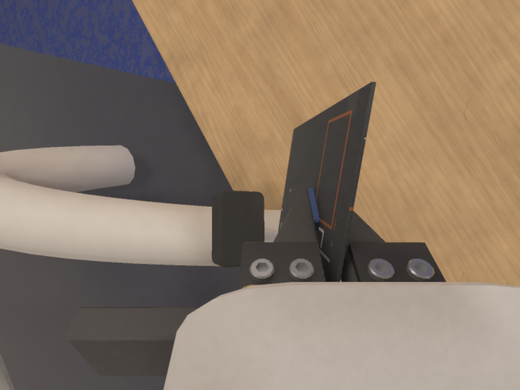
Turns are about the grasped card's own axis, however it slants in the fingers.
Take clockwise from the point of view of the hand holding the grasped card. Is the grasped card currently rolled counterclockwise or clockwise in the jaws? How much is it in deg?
Clockwise, 8°

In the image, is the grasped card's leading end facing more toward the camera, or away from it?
Away
